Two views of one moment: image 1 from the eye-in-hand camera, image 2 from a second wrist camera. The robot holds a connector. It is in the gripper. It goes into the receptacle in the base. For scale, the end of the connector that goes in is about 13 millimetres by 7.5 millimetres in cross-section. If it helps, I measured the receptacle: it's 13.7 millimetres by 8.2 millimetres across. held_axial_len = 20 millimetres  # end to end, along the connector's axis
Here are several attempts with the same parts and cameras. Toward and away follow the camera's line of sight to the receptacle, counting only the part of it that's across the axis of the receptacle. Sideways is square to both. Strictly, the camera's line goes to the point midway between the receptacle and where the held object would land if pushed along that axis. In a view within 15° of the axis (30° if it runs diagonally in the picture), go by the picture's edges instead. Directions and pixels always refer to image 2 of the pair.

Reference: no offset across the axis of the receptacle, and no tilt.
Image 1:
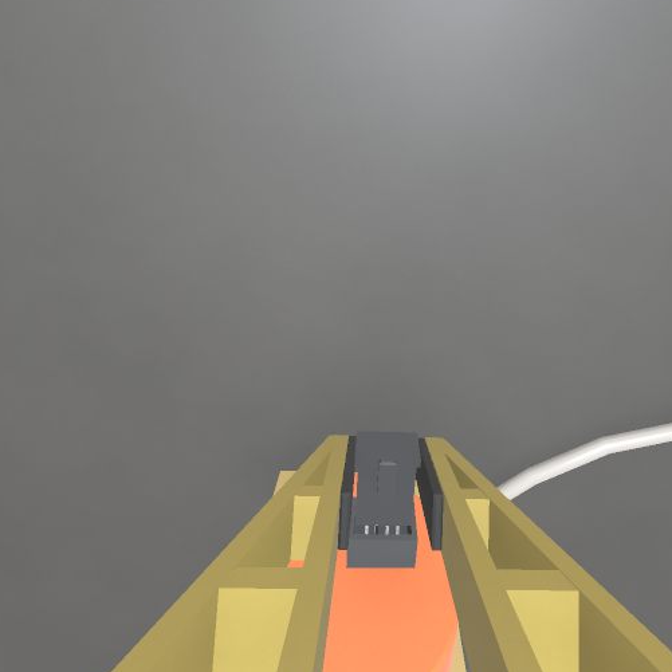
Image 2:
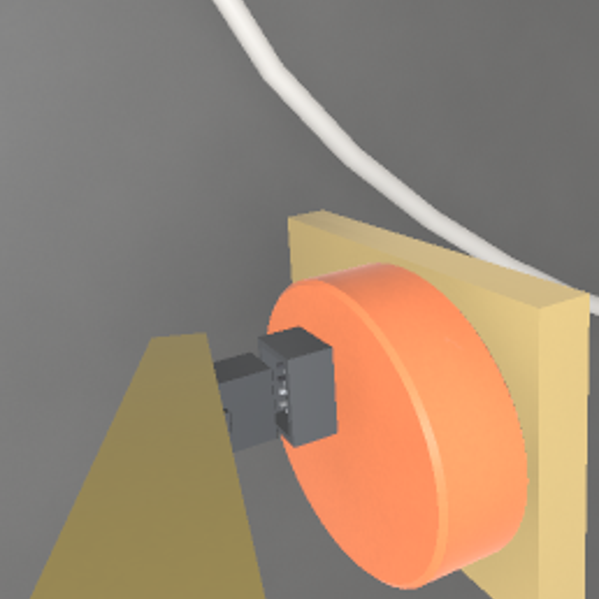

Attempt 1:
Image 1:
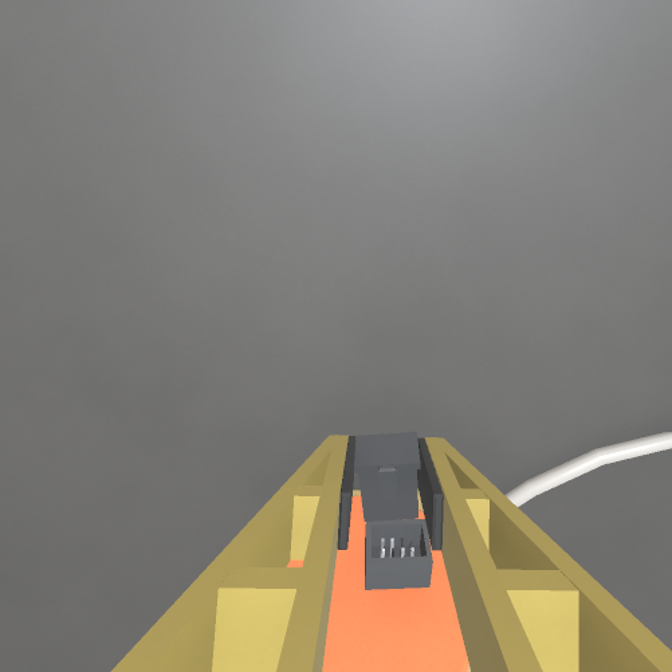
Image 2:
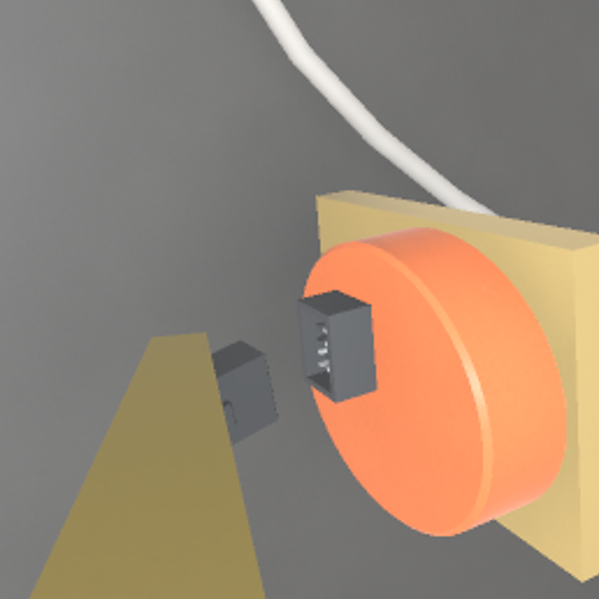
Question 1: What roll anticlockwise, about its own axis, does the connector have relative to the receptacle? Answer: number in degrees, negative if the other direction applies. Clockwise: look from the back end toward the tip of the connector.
-2

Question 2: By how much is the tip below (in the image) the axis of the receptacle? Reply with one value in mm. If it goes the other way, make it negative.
2.2

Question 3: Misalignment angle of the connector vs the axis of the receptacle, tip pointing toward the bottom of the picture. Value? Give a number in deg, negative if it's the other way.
-9

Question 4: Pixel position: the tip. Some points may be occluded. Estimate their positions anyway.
(260, 378)

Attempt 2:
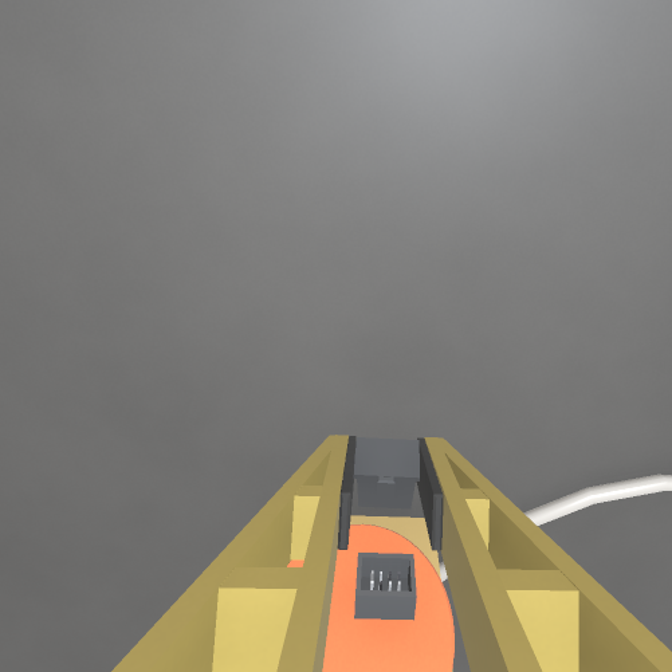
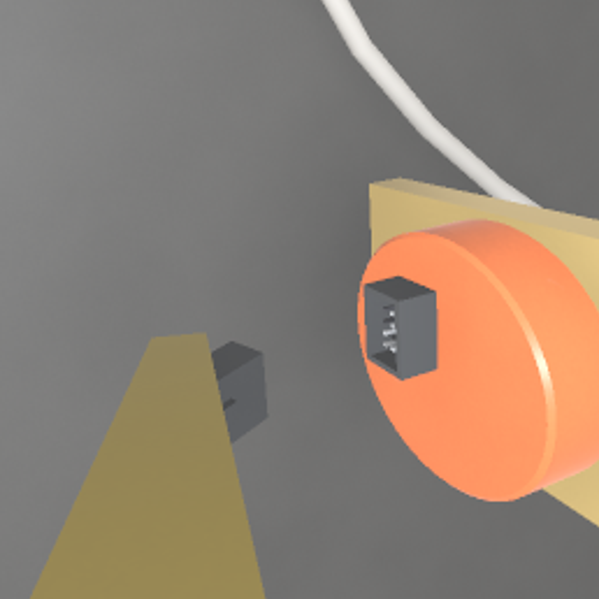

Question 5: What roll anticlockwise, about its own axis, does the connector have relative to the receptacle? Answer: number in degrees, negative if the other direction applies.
-2

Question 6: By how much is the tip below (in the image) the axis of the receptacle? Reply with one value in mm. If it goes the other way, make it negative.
1.6

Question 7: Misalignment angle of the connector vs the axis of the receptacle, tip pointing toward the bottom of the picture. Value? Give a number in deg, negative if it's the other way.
-12

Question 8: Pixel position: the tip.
(250, 378)

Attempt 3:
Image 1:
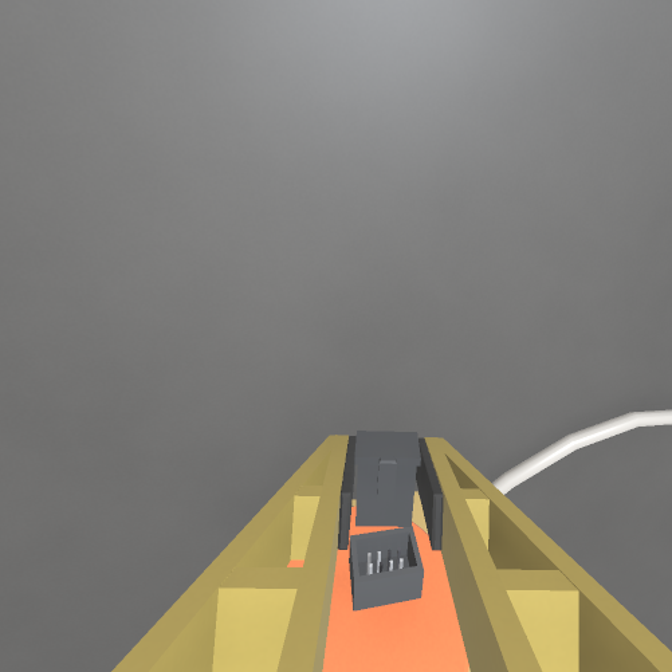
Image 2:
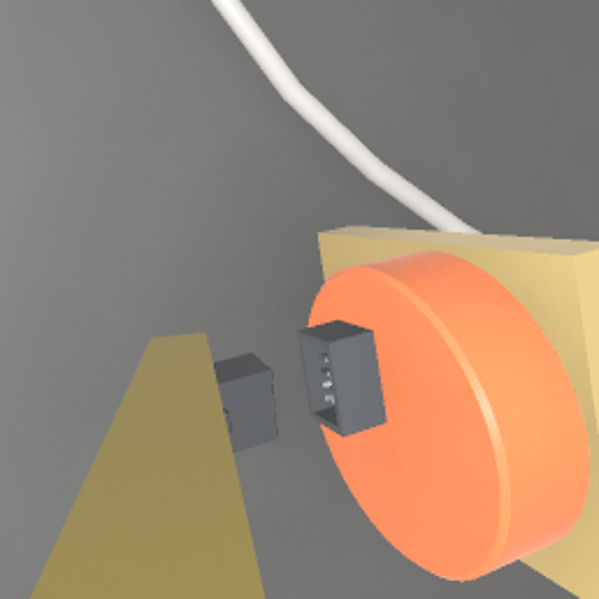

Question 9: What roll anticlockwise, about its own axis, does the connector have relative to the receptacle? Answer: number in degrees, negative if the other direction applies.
-10

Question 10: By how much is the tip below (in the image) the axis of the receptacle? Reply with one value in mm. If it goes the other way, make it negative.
-0.5

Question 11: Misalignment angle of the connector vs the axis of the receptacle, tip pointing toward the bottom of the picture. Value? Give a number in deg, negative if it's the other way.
1

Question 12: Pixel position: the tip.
(265, 394)

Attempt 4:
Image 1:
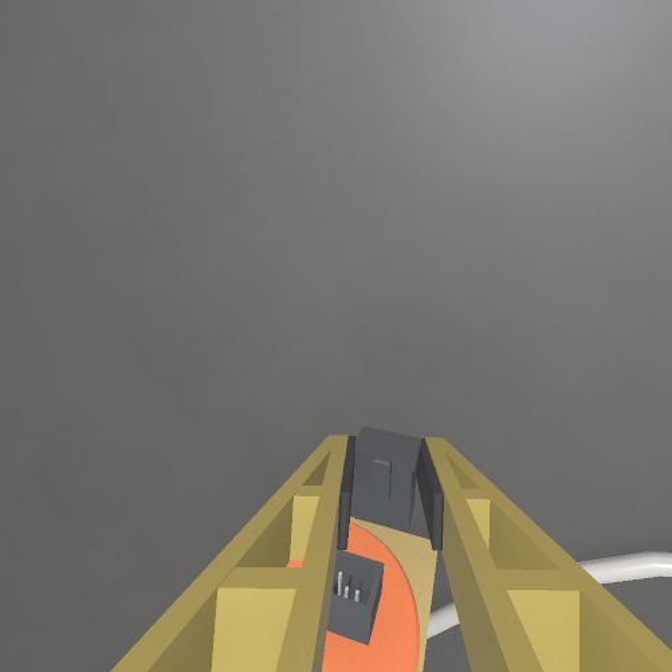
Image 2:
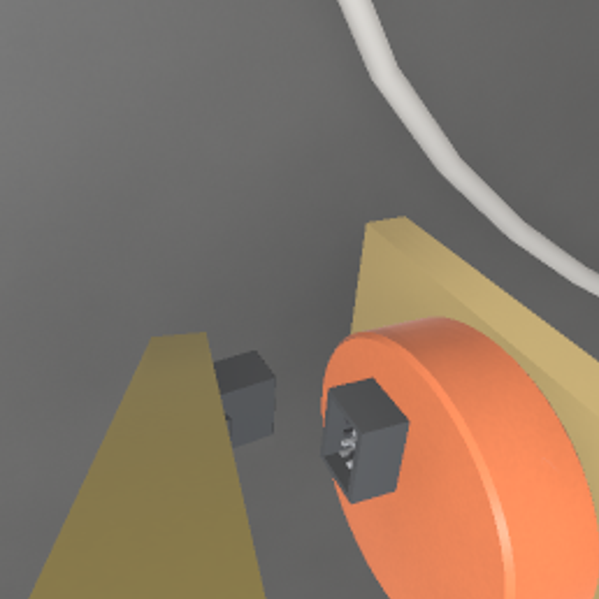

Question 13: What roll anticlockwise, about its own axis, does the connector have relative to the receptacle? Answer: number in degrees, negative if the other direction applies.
0

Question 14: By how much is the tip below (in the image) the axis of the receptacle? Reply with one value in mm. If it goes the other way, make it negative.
-11.4

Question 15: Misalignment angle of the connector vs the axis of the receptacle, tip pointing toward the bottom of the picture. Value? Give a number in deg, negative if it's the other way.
-4

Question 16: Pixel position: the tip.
(265, 391)
